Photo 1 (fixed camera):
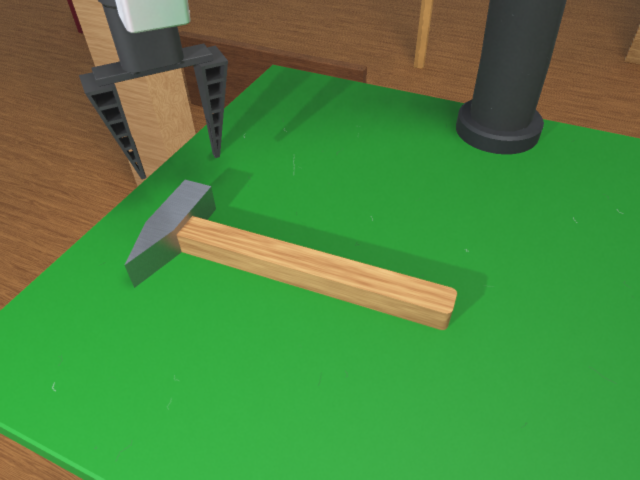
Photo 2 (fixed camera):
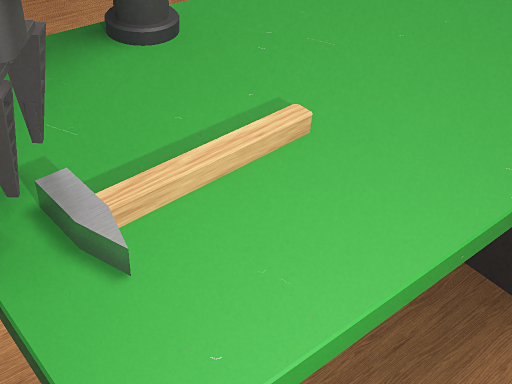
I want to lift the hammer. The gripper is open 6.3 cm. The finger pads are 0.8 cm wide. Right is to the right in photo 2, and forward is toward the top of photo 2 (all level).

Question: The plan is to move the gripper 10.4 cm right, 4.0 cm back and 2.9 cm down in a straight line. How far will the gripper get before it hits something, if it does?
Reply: About 6.1 cm
